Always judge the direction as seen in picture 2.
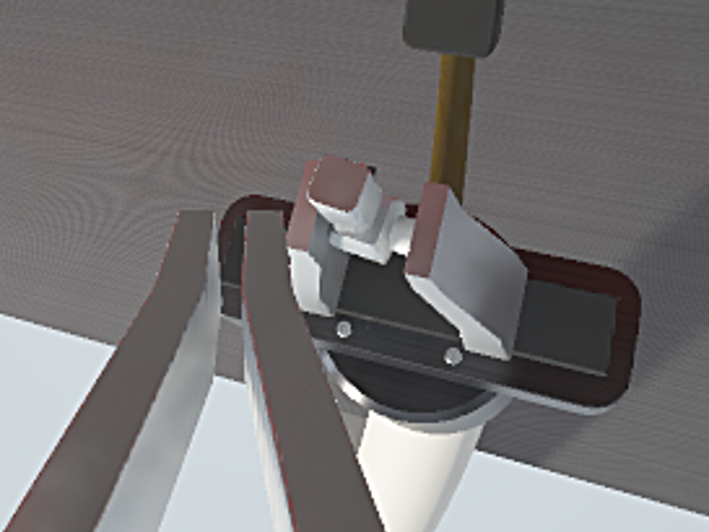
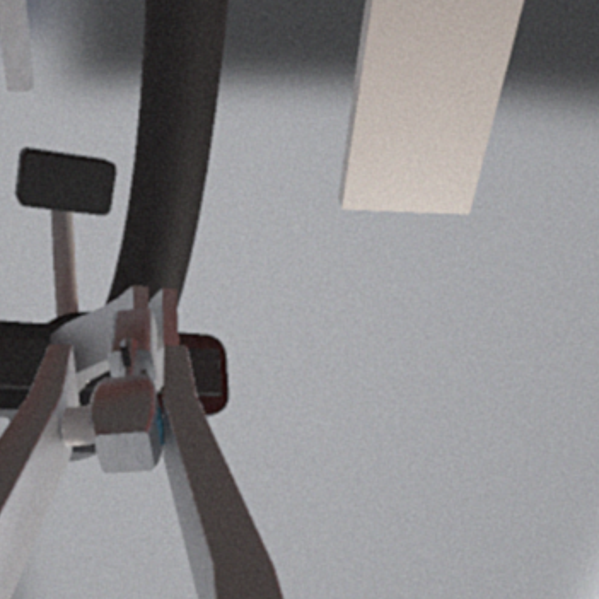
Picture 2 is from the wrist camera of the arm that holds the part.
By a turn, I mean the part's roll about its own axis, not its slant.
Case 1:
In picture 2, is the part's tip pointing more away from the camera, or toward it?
Away
